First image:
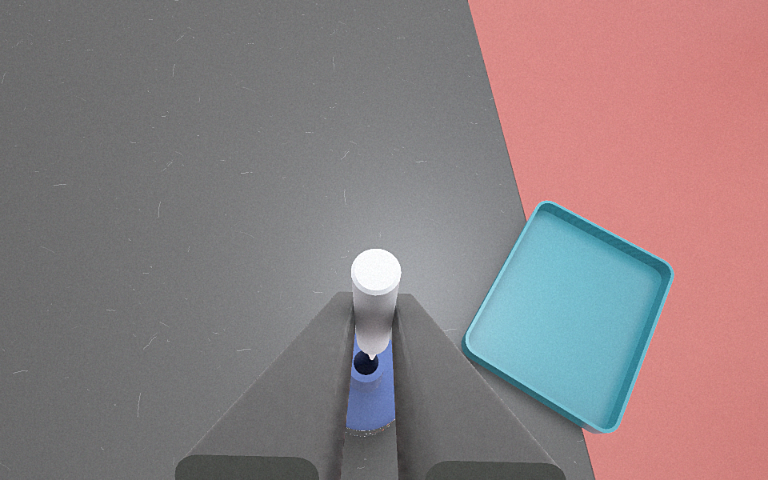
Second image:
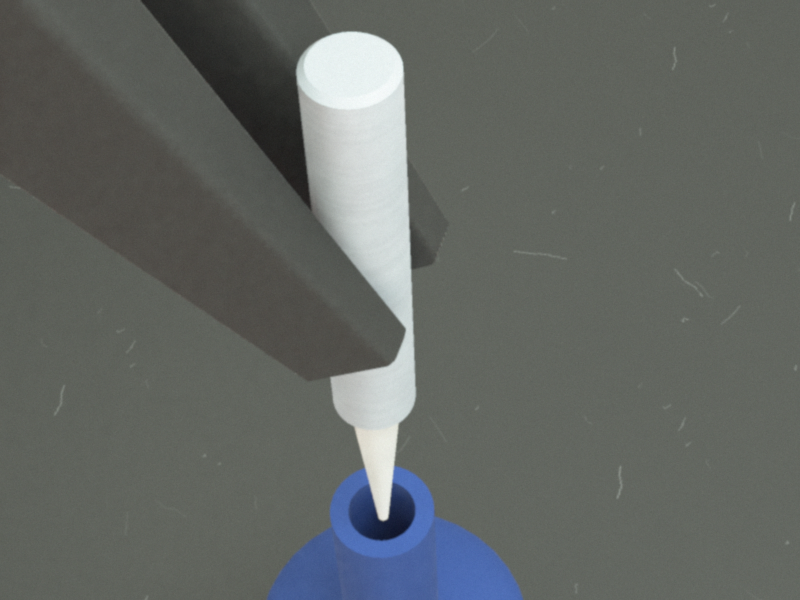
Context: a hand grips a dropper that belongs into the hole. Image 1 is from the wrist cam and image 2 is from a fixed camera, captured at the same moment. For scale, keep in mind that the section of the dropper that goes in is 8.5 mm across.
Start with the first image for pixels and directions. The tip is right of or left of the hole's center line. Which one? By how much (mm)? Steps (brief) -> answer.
Tip at (371, 358), hole at (366, 362)
Gap along the axis ≈ 3.5 mm
Pushed straight in, it lands at (371, 359)
Its miss has a component of 5.6 px right
Scale that way ≈ 2.06 px/mm
Offset = 5.6 / 2.06 = 2.7 mm
So: right, 2.7 mm
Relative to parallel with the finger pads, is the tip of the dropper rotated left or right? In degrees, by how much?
0°
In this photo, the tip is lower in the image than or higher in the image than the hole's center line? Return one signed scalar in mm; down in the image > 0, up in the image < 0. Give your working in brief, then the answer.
Tip at (371, 358), hole at (366, 362)
Gap along the axis ≈ 3.5 mm
Pushed straight in, it lands at (371, 359)
Its miss has a component of 2.7 px up in the image
Scale that way ≈ 2.09 px/mm
Offset = 2.7 / 2.09 = 1.3 mm
So: -1.3
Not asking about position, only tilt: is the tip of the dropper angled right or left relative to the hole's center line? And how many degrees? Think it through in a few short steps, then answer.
Tip at (371, 358)
50 mm back along its center line: (373, 332)
If it were straight, that would be at (375, 332)
The difference has a component of 2.1 px left
At about 2.61 px/mm, that's 2.1 / 2.61 = 0.8 mm
Its upper end leans asin(0.8 / 50) = 1° that way, so its tip points right
So: right, 1°
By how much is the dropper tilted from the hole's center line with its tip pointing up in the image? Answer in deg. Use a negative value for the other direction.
0
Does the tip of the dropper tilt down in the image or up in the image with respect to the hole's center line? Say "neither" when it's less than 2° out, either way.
neither
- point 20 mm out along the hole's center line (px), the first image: (366, 353)
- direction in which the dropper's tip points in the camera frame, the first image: [-0.03, 0.43, 0.90]
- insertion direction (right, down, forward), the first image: [-0.05, 0.42, 0.90]
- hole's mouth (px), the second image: (382, 510)
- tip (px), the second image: (383, 516)
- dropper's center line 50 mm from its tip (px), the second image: (371, 358)
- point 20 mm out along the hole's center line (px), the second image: (376, 454)
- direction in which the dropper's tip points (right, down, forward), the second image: [0.03, 0.59, 0.81]
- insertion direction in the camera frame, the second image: [0.04, 0.58, 0.81]
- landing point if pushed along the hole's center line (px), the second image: (384, 525)
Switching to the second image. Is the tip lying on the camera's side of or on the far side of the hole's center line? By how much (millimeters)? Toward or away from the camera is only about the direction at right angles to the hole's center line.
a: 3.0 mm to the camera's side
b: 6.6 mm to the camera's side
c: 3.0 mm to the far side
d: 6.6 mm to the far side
a
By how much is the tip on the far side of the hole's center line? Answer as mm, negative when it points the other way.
-3.0
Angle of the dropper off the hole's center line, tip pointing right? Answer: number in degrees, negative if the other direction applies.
-1
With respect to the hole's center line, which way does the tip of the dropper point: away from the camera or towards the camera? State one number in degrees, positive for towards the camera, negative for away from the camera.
1
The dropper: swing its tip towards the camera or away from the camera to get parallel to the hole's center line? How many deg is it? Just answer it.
away, 1°
